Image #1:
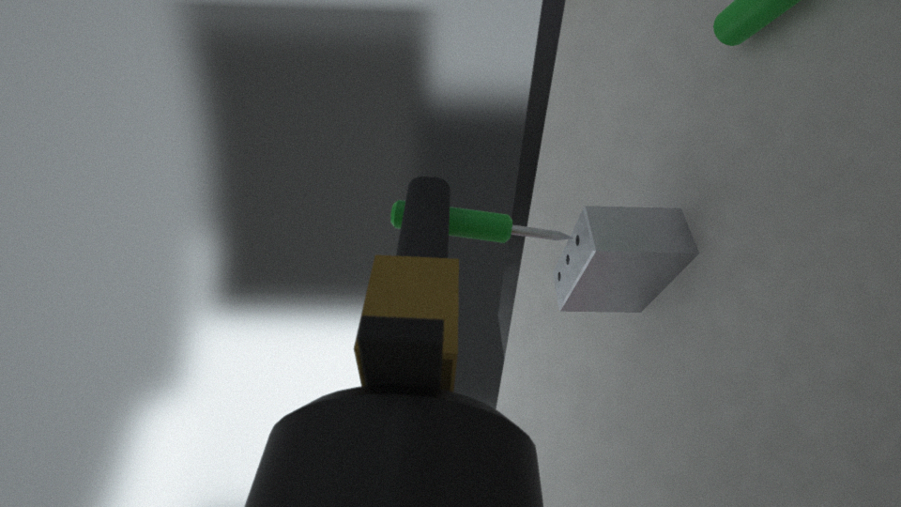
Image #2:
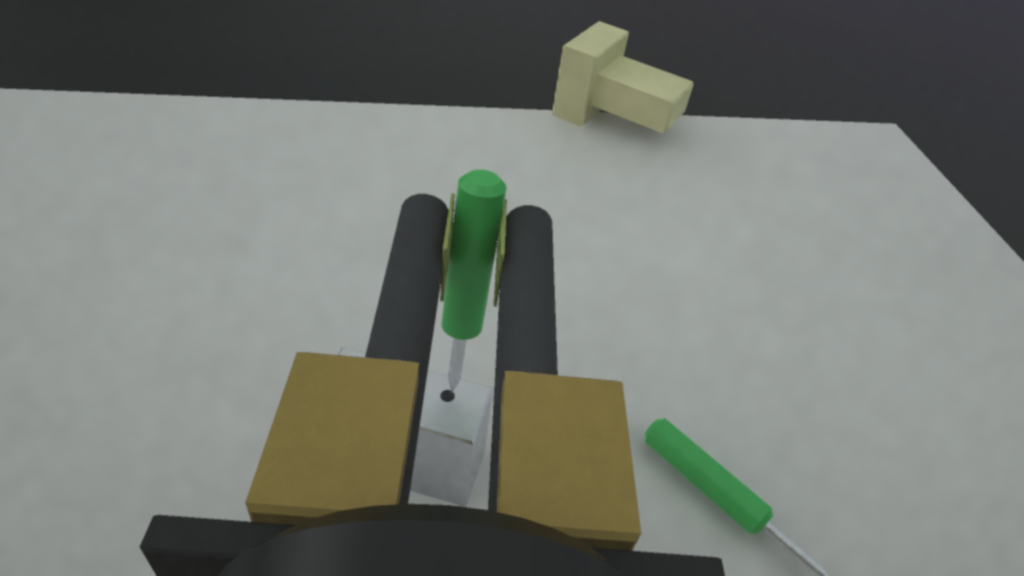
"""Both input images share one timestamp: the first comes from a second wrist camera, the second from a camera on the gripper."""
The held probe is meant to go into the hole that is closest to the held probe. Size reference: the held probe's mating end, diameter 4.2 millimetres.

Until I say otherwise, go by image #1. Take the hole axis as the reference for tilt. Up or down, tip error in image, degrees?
Down 7°
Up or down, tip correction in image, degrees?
Up 7°
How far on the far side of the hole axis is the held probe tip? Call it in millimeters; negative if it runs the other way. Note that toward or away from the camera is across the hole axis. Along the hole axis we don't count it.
-1.0
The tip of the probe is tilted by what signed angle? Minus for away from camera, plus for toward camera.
+3°
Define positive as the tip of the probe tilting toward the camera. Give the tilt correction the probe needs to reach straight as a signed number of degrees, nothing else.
-3
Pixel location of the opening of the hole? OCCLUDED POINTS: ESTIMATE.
[577, 240]
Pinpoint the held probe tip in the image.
[572, 237]
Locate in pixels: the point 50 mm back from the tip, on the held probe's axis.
[458, 222]
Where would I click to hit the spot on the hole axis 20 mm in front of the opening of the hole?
[532, 239]
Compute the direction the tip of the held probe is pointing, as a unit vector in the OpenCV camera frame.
[0.99, 0.14, -0.02]
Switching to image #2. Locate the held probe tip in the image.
[452, 391]
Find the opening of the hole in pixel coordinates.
[447, 395]
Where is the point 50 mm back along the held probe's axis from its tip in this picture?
[470, 269]
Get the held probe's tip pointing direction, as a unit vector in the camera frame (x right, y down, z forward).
[-0.15, 0.77, 0.61]
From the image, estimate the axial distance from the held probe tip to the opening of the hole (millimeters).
2.5 mm
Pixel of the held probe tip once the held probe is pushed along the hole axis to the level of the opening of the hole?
[452, 396]
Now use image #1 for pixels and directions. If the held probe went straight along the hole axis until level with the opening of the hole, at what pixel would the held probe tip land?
[578, 238]
